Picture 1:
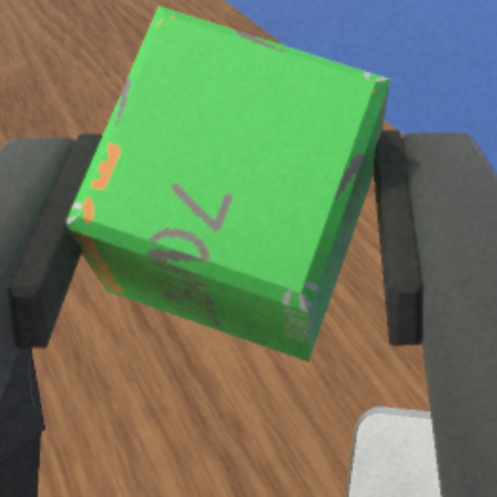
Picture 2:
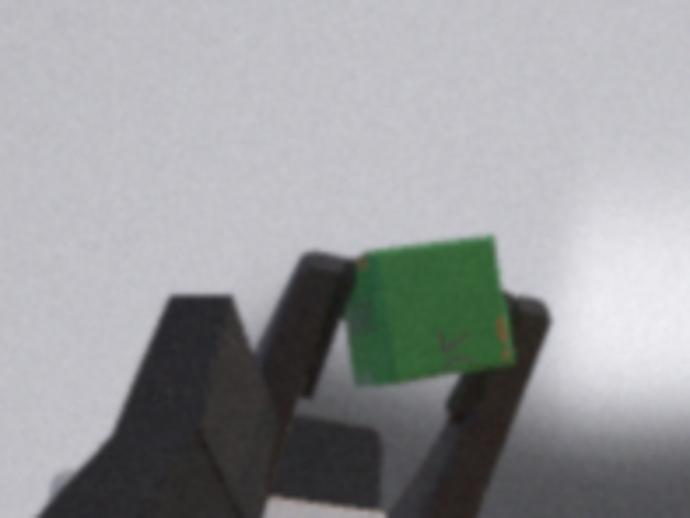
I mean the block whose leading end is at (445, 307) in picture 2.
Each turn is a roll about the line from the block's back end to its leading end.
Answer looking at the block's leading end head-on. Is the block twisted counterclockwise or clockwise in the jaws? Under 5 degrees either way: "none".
counterclockwise
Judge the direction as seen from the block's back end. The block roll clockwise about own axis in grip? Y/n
yes
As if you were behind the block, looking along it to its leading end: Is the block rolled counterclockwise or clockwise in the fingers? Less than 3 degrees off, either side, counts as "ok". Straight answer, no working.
clockwise
